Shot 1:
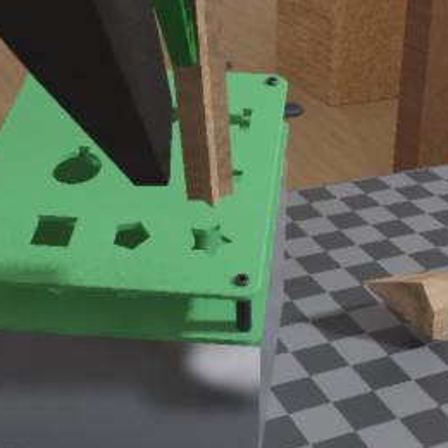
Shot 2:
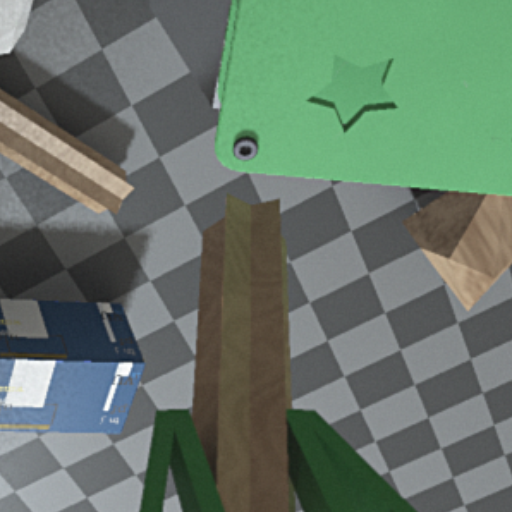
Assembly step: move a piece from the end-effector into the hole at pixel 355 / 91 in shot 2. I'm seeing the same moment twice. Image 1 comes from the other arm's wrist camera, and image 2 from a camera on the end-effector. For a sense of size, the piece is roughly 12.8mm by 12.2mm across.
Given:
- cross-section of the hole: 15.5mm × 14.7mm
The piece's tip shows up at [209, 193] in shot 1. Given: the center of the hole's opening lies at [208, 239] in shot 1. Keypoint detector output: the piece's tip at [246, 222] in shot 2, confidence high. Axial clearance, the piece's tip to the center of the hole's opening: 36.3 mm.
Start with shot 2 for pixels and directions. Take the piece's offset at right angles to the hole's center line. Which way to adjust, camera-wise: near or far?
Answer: Near.
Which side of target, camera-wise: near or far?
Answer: Far.
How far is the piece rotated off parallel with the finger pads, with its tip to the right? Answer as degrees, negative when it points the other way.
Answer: 12.6
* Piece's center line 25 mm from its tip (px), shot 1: [203, 122]
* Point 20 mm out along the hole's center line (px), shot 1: [204, 193]
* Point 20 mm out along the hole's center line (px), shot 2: [362, 151]
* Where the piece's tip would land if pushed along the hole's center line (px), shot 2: [248, 109]
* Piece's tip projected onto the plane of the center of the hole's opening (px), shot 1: [216, 281]
